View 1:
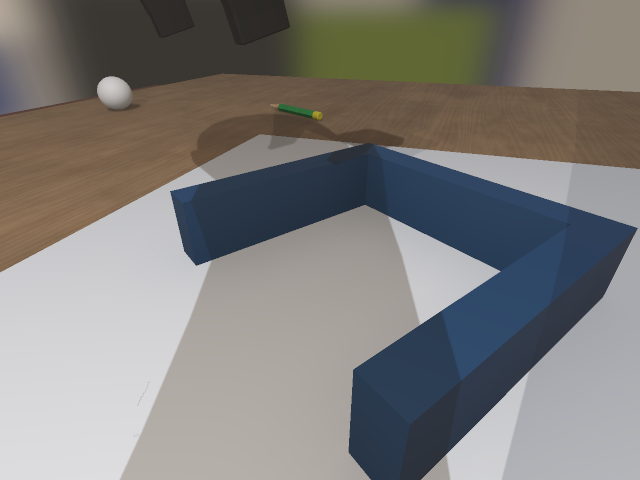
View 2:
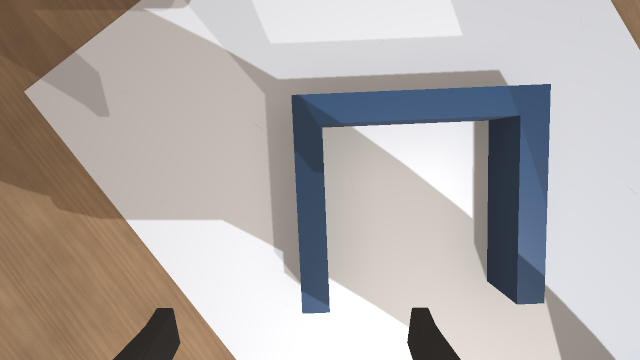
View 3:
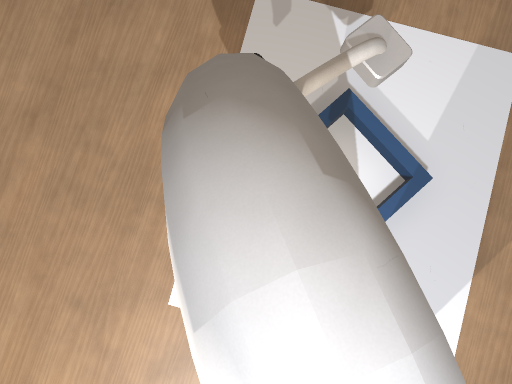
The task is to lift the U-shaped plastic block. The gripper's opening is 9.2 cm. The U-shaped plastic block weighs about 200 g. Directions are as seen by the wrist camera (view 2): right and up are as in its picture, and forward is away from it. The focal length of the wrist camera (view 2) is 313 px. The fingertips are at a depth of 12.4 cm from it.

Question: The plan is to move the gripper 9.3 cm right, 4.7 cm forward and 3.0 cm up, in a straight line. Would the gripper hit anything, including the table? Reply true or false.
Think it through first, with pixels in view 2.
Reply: Path of the gripper's tip: (293, 325) to (471, 231)
Height above the table: 10.0 cm to 5.1 cm
Nothing is in the way.
Answer: false
